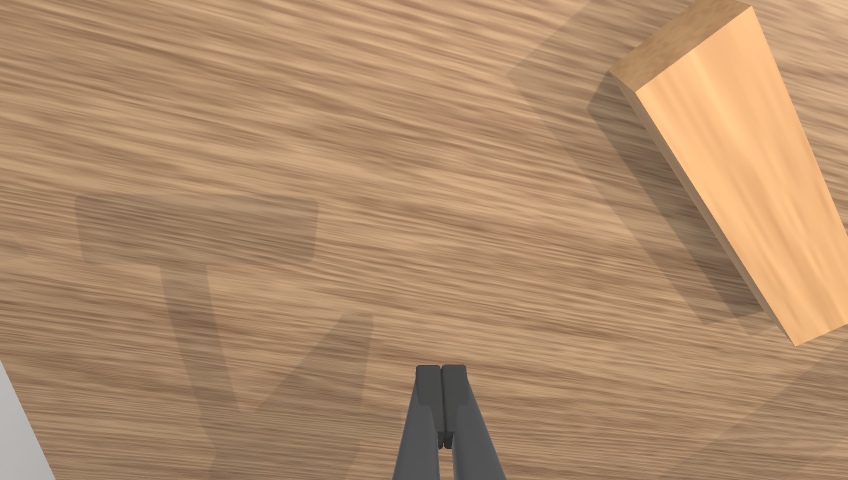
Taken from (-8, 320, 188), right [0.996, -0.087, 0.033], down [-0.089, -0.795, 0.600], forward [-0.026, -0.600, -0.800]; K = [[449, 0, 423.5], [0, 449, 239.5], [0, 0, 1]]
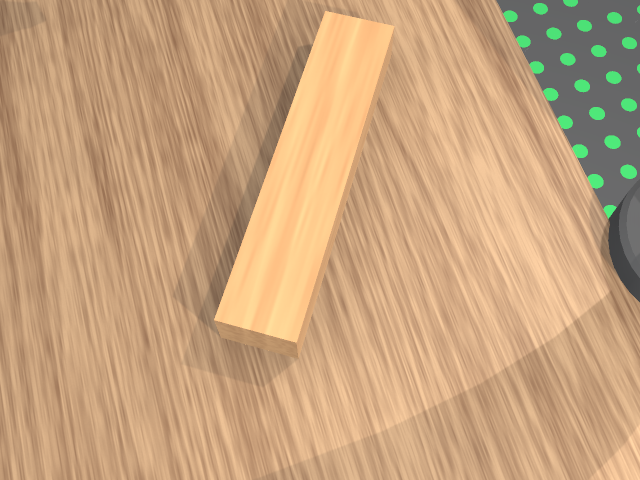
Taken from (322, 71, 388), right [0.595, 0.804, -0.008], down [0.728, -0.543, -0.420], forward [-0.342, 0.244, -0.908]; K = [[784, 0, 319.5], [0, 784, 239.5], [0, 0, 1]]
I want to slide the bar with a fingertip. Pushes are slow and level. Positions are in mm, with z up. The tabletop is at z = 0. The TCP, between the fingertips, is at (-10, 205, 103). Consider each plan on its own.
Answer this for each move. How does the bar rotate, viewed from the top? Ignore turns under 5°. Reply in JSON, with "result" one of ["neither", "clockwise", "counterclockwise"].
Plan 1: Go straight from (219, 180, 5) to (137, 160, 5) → {"result": "clockwise"}
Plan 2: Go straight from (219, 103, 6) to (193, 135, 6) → {"result": "neither"}
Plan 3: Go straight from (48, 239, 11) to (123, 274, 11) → {"result": "clockwise"}
